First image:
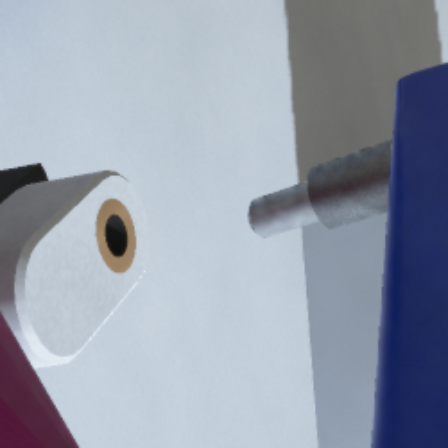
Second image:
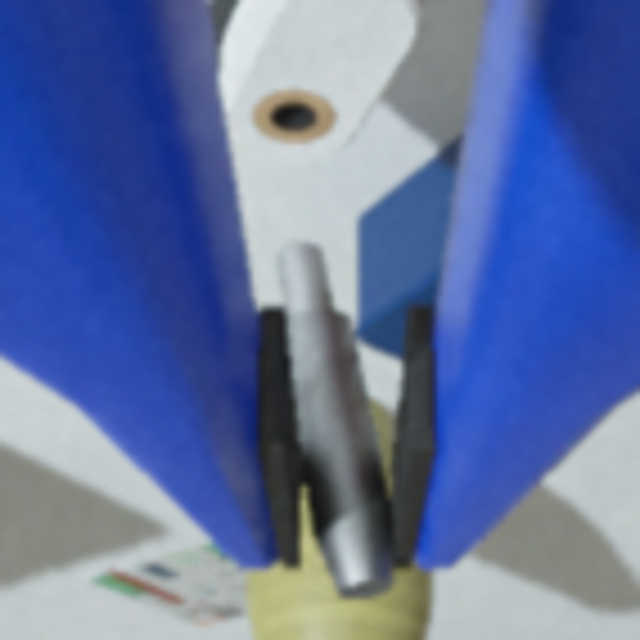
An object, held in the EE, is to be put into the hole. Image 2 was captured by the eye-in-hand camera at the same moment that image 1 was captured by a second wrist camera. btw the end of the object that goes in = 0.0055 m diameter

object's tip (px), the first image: (255, 220)
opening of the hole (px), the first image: (116, 235)
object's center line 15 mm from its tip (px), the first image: (350, 188)
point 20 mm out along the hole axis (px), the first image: (242, 214)
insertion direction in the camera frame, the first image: [-0.93, 0.19, 0.32]
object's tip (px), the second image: (298, 250)
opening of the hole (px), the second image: (293, 117)
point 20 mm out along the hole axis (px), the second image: (290, 242)
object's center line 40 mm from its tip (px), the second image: (362, 571)
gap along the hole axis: 23 mm
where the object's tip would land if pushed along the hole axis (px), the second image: (302, 103)
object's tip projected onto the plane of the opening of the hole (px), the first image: (107, 244)

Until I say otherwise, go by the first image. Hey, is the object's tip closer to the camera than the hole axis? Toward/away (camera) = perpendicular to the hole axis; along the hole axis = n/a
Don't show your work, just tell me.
yes

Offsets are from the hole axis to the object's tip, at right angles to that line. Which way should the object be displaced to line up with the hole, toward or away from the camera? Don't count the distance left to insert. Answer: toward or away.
away

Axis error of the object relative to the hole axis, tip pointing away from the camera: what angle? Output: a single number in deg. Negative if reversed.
7

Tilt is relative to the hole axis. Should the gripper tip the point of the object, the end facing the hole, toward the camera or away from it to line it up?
Toward the camera

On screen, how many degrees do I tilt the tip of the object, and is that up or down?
8°, up

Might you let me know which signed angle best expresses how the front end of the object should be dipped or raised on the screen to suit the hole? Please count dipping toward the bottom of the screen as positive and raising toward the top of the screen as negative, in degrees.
-8°

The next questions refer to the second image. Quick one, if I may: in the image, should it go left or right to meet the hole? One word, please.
left
